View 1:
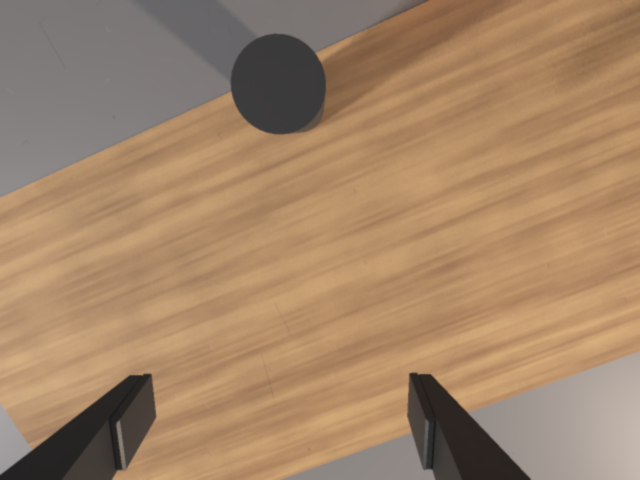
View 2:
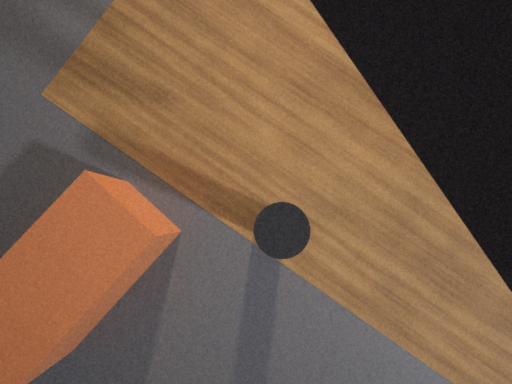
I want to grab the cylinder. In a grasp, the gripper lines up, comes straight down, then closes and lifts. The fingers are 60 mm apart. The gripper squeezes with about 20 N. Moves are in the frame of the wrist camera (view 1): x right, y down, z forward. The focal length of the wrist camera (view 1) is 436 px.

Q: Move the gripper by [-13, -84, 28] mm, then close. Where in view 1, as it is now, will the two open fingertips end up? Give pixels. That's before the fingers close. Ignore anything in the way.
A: [148, 83] and [347, 82]

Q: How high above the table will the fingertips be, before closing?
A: 90 mm

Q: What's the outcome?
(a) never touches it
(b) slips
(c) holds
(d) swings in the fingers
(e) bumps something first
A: c

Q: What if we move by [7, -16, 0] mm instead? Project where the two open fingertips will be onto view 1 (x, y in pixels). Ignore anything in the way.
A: [185, 328] and [438, 327]

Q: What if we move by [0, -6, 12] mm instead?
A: [172, 356] and [398, 355]
